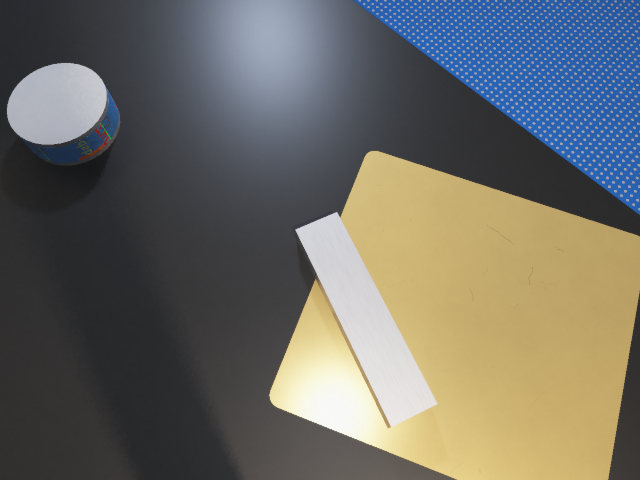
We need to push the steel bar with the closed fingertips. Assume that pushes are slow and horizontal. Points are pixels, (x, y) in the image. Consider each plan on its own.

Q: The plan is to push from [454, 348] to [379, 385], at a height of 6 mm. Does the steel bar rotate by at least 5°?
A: Yes

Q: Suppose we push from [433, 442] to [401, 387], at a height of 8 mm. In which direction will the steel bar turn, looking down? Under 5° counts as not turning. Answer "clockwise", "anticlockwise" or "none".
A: none

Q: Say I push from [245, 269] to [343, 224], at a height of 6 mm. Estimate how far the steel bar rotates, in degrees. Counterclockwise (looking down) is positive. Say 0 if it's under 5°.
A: -28

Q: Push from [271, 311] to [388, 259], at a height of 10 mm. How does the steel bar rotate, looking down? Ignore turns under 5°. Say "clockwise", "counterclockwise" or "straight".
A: clockwise

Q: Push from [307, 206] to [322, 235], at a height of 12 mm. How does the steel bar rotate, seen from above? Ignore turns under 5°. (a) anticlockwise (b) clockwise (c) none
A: c

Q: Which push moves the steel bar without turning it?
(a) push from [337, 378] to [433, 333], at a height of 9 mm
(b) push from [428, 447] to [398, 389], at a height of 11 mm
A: (b)

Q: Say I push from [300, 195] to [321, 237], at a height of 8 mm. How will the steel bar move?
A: It slides along with almost no turn.

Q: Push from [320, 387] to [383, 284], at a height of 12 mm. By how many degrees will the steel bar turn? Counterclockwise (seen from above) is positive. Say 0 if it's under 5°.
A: 26

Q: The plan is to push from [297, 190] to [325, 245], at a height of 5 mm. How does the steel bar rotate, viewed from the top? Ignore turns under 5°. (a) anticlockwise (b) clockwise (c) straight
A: c

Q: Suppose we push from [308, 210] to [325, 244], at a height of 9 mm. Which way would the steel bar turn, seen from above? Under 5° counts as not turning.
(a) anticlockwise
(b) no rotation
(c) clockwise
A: b
